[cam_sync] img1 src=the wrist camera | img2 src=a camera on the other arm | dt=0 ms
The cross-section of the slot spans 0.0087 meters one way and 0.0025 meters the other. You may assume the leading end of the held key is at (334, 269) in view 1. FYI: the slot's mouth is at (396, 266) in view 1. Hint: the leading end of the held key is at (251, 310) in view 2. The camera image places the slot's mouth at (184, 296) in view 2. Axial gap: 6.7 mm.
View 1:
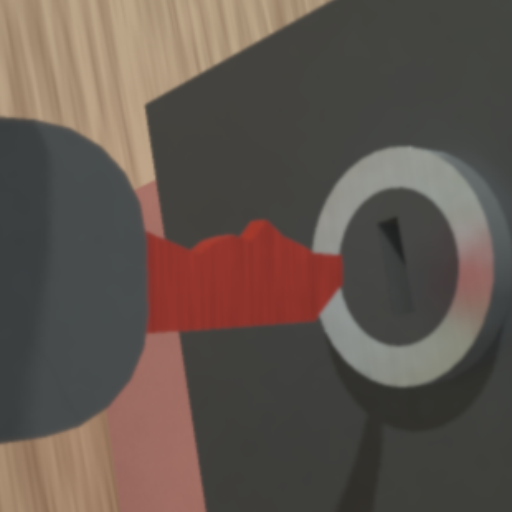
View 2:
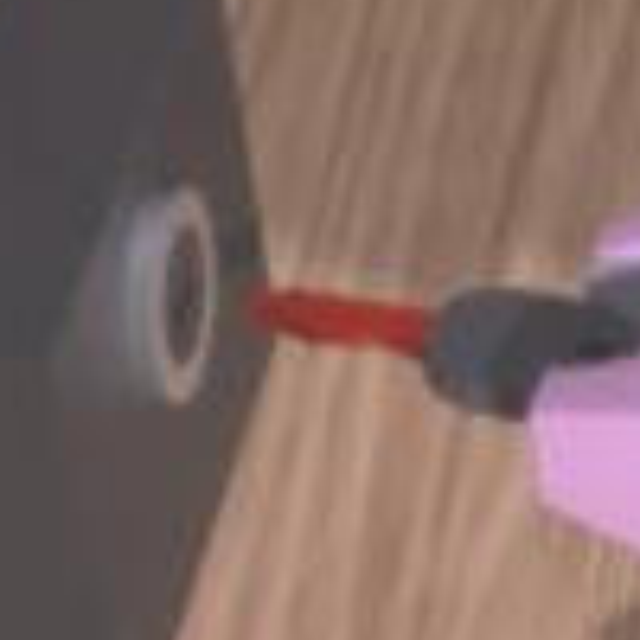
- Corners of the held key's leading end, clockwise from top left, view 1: (326, 255), (342, 254), (342, 284), (327, 284)
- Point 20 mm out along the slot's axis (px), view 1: (217, 266)
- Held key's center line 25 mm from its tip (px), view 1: (41, 278)
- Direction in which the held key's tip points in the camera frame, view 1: [0.69, -0.03, 0.72]
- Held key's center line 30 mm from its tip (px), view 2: (547, 358)
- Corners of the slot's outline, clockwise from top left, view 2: (193, 258), (197, 277), (175, 335), (171, 316)
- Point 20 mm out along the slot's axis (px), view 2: (381, 310)
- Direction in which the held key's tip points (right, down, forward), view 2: [-0.98, -0.17, 0.05]
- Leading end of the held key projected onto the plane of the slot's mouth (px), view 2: (186, 305)
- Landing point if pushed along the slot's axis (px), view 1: (386, 269)
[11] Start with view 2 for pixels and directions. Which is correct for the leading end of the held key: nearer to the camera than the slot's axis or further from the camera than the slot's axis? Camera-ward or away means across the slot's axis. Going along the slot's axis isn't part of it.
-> Further
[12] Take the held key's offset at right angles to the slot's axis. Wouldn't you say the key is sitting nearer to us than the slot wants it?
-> No
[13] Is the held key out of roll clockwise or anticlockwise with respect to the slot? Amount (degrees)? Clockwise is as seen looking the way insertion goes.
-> Clockwise, 13 degrees
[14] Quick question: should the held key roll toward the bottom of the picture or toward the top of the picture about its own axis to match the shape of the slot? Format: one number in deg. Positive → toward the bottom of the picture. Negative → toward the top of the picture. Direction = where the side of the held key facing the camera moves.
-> 13
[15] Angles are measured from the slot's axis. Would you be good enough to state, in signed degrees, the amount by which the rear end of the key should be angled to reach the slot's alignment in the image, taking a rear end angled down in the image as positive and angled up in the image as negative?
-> -5°
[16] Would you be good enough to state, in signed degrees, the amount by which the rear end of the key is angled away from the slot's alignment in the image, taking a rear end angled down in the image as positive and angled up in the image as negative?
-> +5°
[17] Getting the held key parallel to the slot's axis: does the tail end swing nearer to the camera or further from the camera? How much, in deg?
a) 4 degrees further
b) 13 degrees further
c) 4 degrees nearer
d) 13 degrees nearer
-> c
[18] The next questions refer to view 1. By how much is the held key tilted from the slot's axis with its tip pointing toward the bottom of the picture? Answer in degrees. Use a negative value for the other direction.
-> -1
